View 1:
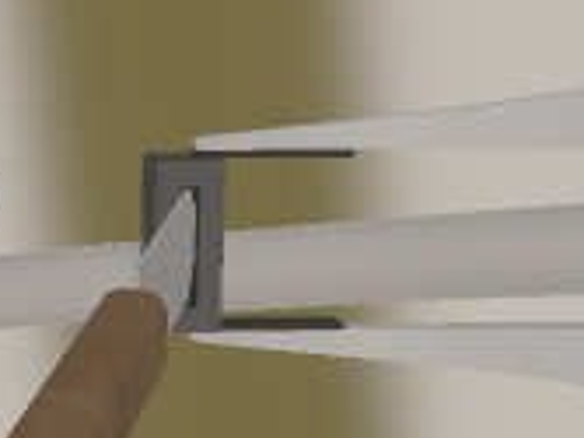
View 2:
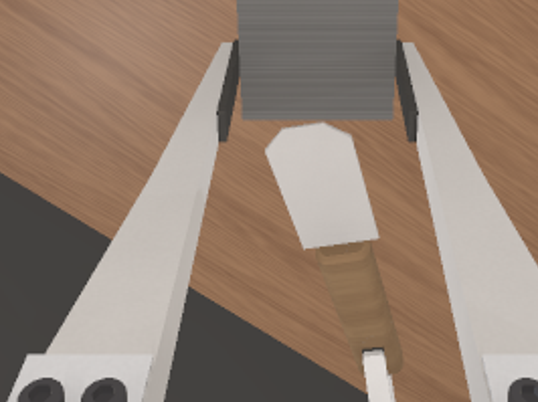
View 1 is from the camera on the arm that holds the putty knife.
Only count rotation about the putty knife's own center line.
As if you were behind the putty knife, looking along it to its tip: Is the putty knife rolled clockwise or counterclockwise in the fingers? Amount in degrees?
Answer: Counterclockwise, 2°

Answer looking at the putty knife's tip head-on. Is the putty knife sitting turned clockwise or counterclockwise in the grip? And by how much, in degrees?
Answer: Clockwise, 2°

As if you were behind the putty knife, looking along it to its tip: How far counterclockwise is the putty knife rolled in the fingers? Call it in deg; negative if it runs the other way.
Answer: 2
